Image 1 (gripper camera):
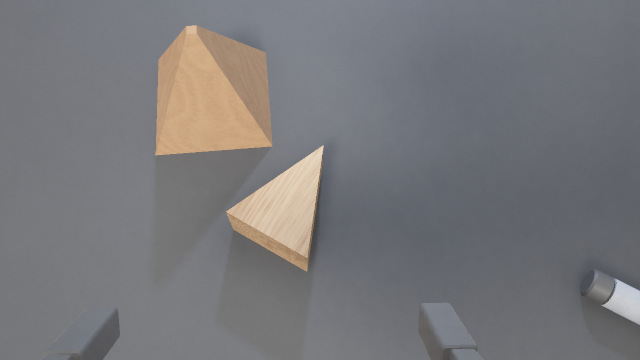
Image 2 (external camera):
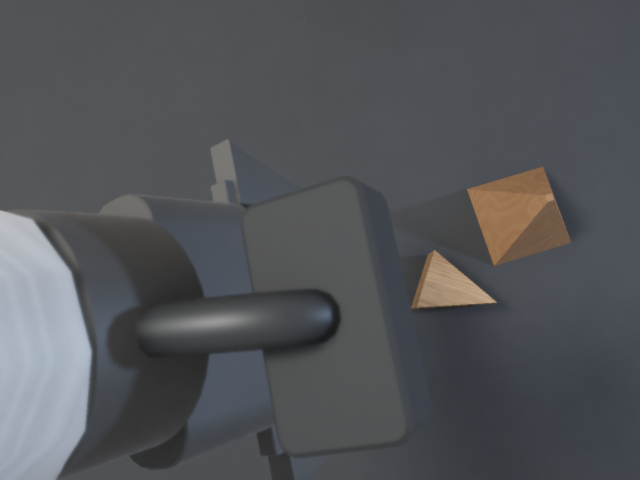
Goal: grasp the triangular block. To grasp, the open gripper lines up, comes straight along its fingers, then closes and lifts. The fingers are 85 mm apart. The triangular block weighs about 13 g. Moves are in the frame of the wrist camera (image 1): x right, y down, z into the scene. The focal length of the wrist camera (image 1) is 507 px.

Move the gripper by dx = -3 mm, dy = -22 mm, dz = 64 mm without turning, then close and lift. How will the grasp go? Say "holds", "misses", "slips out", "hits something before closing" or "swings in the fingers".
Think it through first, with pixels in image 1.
Open fingertips: [173, 225] and [380, 224]
Their height above the table: 24 mm
Way in: clear.
The fingers overlap it by 2 mm from their tips.
They meet a corner or a slope.
That's too steep for friction to hold.
Answer: slips out

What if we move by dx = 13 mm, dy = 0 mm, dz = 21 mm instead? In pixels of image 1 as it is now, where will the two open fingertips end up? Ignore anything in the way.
[184, 303] and [444, 300]

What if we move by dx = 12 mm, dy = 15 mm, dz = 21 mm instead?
[180, 350] and [441, 347]

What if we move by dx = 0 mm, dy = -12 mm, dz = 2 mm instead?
[123, 276] and [416, 273]

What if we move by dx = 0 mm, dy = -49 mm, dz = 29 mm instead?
[153, 154] and [402, 154]

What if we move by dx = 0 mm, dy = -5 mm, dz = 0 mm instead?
[119, 304] and [418, 300]

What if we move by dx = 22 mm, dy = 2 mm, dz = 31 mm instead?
[219, 301] and [463, 298]
